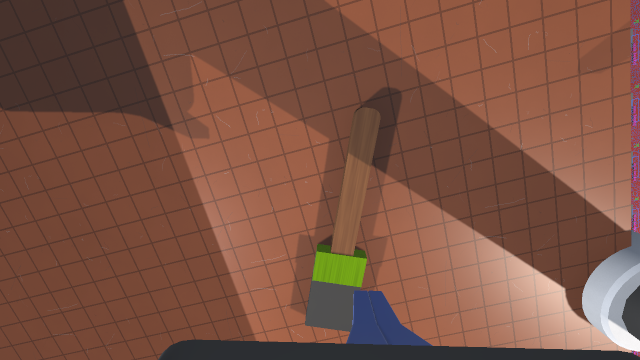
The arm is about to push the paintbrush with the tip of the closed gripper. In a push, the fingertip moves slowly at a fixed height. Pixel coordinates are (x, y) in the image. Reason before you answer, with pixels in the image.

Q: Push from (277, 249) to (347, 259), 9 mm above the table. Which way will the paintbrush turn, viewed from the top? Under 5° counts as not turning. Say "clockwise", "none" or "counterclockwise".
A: Center of mass: (342, 245)
Looking along the push, its line passes 10 mm right of the center of mass.
Pushing on the right turns it counterclockwise.
Answer: counterclockwise
